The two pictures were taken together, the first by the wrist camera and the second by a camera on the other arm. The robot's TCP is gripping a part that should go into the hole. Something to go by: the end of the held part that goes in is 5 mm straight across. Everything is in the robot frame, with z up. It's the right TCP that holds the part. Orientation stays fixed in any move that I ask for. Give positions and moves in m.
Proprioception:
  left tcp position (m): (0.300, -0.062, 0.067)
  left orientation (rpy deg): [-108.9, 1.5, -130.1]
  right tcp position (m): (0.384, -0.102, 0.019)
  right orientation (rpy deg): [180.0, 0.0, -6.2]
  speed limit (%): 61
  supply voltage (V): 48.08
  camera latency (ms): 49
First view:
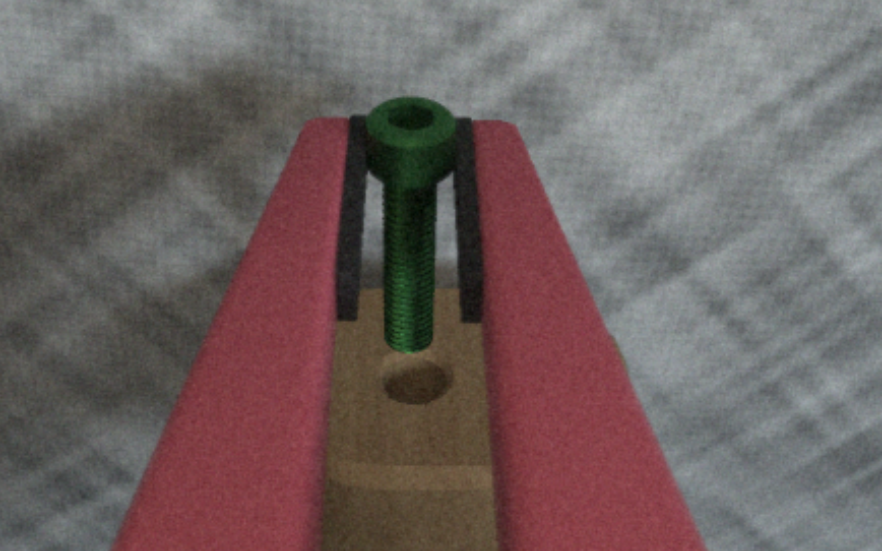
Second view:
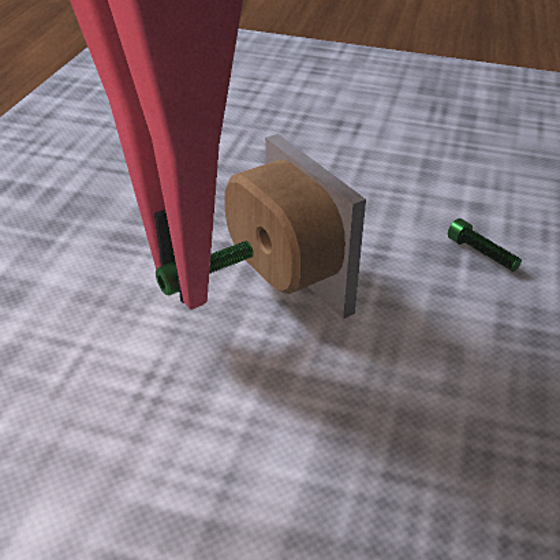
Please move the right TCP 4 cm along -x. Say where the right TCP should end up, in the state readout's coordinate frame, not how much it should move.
(0.344, -0.102, 0.019)
